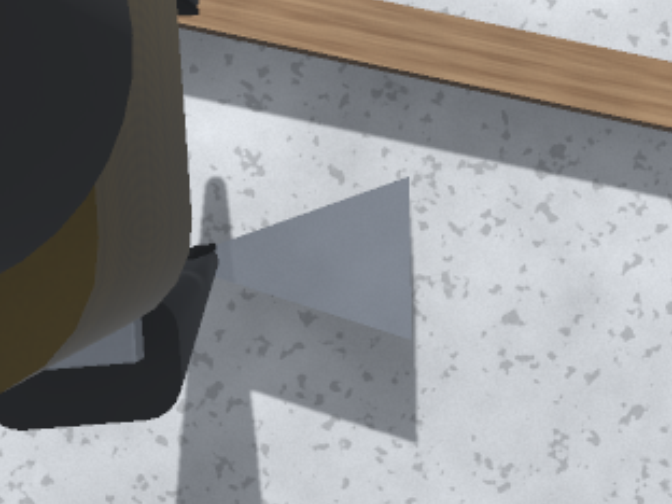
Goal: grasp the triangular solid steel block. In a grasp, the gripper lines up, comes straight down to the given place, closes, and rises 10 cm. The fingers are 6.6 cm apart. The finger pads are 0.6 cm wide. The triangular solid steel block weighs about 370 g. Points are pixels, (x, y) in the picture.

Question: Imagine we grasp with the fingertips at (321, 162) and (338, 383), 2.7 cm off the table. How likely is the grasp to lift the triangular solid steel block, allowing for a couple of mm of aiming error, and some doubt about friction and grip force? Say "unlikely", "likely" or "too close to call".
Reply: too close to call
